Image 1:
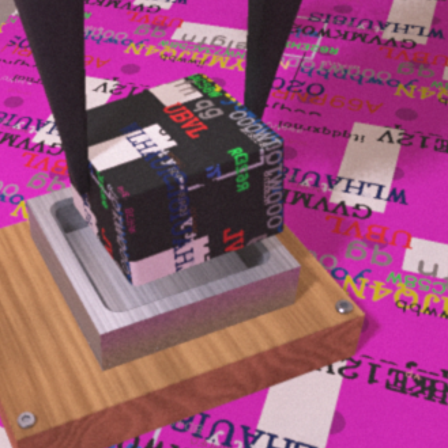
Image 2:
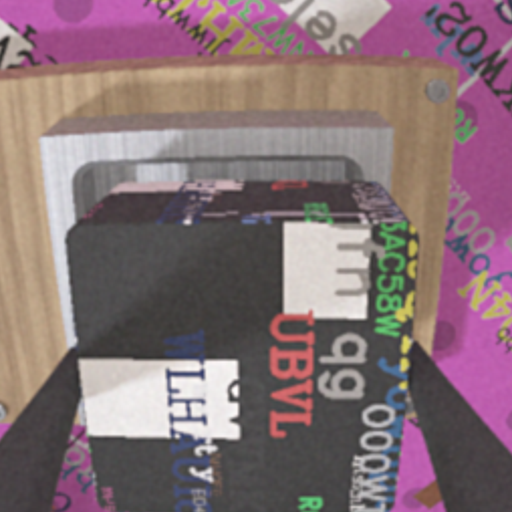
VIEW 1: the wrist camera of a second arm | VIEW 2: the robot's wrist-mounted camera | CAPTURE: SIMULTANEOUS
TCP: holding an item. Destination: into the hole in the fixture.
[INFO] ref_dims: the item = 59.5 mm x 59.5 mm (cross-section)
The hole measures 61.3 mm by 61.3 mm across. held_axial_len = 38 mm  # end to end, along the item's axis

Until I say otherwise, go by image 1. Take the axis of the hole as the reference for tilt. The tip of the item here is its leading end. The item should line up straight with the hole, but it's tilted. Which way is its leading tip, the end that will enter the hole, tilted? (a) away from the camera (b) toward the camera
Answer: b

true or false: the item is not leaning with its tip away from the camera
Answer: true

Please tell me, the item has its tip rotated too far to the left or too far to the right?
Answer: Too far to the right.

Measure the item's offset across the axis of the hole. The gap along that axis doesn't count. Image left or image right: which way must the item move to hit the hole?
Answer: Image left

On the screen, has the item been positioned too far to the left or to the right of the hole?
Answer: It has been positioned too far to the right.

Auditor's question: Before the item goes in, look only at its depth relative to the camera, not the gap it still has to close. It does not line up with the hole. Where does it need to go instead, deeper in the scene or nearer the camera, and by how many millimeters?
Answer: Nearer the camera, 1 mm

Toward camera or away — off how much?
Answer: 1 mm away from the camera.

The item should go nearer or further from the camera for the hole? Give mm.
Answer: Nearer, 1 mm.
